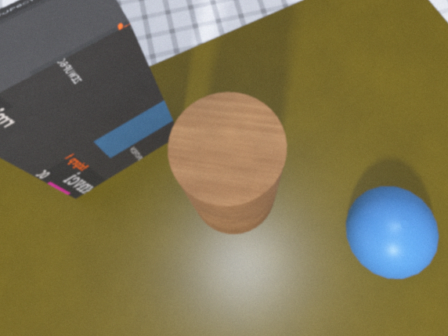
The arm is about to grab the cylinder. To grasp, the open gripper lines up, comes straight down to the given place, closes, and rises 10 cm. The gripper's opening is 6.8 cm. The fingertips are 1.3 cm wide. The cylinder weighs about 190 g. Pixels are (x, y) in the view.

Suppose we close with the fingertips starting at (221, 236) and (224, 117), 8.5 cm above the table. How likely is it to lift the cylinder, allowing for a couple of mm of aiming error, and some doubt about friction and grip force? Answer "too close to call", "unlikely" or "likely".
unlikely
